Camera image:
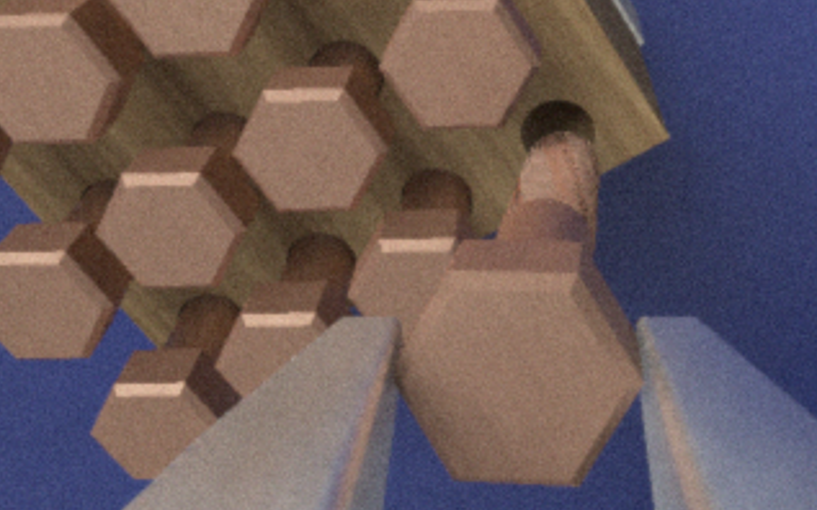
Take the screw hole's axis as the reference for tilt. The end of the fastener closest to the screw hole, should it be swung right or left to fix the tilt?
It should be swung left.
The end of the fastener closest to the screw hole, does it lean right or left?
It leans right.
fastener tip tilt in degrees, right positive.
5
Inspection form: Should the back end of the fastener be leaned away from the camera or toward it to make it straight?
The back end should be leaned 14° away from the camera.
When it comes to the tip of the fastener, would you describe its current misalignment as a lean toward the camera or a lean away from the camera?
Away
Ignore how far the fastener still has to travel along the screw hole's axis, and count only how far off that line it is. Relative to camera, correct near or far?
Near
